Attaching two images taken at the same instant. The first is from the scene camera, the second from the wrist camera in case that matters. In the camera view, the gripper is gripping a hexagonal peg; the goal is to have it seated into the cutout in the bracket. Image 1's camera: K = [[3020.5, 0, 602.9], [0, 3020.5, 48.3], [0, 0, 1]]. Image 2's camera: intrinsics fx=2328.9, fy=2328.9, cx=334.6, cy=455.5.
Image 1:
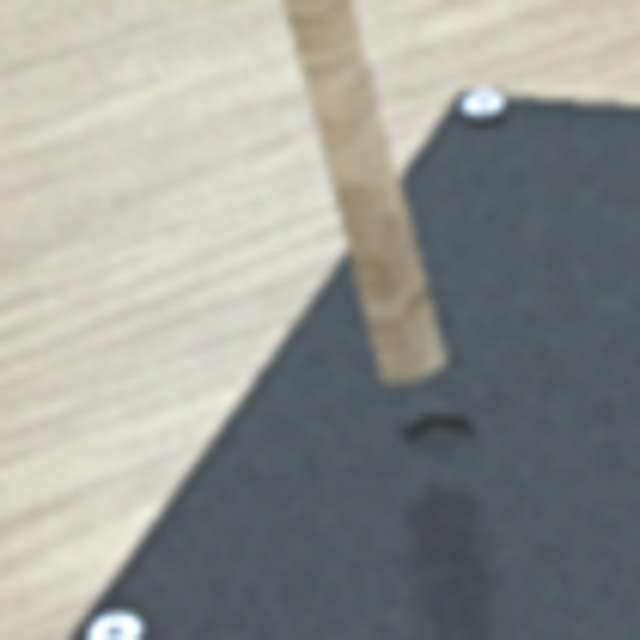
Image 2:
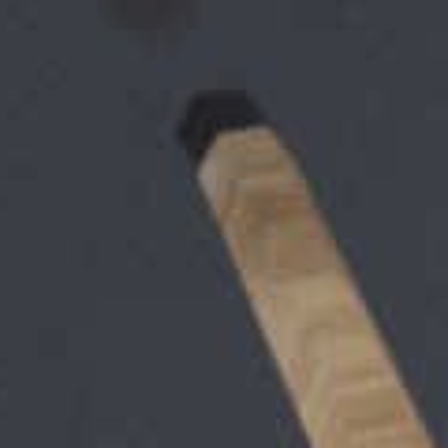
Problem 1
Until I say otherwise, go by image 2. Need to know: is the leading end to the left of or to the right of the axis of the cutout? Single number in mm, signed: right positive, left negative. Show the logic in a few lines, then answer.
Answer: Leading end at (245, 167), cutout at (222, 132)
Gap along the axis ≈ 9.0 mm
Pushed straight in, it lands at (239, 121)
Its miss has a component of 17.7 px right
Scale that way ≈ 12.13 px/mm
Offset = 17.7 / 12.13 = 1.5 mm
Answer: +1.5

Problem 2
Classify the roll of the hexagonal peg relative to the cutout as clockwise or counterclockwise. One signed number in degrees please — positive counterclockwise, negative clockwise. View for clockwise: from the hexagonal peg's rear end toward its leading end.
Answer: 0

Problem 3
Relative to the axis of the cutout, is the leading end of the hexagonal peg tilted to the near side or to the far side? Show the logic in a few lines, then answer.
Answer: If it were straight, the hexagonal peg would be seen about 25° from end-on
It's seen about 32° from end-on
Its rear end leans 32 - 25 = 7° to the far side, so its leading end points to the near side
Answer: Near side

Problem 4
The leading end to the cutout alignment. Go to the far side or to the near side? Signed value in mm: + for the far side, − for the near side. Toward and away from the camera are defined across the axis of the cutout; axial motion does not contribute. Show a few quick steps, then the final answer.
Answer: Image 2: leading end at (245, 167), cutout at (222, 132)
Image 1: leading end at (412, 364), cutout at (438, 432)
Let g be the gap along the axis, d the offset away from image 2's camera, and s the offset to the right in image 2
s ≈ 1.5 mm
In image 2 it looks 2.9 mm out along the axis: 0.4 g + 0.92 d - 0.01 s = 2.9
In image 1 it looks 7.3 mm out along the axis: 0.82 g + 0.53 d + 0.22 s = 7.3
Solving: g = 9.0 mm, d = -0.7 mm
Answer: +0.7

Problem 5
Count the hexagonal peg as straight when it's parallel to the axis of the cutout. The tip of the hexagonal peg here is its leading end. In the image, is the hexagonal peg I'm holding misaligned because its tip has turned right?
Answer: No

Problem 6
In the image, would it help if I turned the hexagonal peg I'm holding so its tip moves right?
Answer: Yes
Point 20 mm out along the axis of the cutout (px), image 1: (415, 272)
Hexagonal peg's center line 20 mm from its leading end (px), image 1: (366, 190)
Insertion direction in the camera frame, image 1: [0.09, 0.88, 0.47]
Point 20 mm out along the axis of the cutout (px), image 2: (235, 239)
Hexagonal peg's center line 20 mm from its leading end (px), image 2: (306, 301)
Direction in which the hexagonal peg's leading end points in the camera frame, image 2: [-0.25, -0.58, 0.77]
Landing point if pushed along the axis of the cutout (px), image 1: (423, 435)
